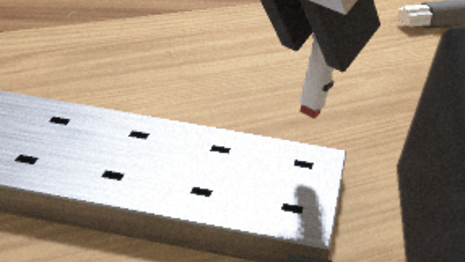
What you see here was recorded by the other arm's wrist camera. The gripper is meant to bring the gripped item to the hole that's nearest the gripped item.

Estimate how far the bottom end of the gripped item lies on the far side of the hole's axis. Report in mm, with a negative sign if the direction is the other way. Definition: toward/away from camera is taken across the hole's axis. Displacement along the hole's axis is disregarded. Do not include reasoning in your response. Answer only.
2.7
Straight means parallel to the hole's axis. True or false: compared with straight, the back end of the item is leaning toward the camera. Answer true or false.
true
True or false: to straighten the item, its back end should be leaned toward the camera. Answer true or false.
false
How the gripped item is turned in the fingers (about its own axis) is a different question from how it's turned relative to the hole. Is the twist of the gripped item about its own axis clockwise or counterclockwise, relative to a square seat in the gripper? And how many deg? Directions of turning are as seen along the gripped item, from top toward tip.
Hard to tell from this view: somewhere between 0 degrees and 43 degrees counterclockwise. A closer look or another angle would help.
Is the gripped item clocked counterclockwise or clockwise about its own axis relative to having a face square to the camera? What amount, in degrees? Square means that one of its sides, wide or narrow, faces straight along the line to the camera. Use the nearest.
Unclear from this view: somewhere between 39 degrees clockwise and 4 degrees counterclockwise. A closer look or another angle would help.
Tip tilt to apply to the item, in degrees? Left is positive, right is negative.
-4°
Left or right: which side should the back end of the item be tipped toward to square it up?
Left
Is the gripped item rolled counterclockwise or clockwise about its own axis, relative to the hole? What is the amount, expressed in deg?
Hard to tell from this view: somewhere between 36 degrees clockwise and 8 degrees counterclockwise. A closer look or another angle would help.
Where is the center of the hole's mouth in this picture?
(303, 164)
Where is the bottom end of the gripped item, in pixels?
(309, 113)
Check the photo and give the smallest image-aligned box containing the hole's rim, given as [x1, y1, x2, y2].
[293, 159, 313, 169]
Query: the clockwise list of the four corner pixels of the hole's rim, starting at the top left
(294, 159), (313, 162), (312, 169), (293, 165)
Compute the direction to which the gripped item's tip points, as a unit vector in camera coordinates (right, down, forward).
[-0.15, 0.76, 0.64]
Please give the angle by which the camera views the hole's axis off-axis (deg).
59 degrees
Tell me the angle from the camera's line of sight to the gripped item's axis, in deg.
57 degrees
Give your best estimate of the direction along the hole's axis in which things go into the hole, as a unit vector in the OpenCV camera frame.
[-0.09, 0.82, 0.56]
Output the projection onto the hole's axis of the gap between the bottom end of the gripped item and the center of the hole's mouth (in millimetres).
19.6 mm
